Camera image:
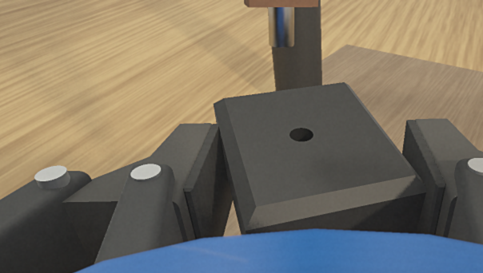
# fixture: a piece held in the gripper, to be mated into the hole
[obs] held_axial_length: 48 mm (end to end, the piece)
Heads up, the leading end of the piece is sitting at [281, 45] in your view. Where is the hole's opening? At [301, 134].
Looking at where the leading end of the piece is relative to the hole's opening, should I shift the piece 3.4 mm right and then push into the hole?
No. Tilt the piece's back end 12 degrees to the near side, pivoting on its leading end. Then make that move, and push it straight in.

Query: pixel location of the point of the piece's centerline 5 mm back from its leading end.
[281, 11]

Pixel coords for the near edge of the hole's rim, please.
[301, 141]

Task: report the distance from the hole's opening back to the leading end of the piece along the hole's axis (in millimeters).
17.9

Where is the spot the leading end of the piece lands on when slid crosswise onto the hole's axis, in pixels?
[302, 44]
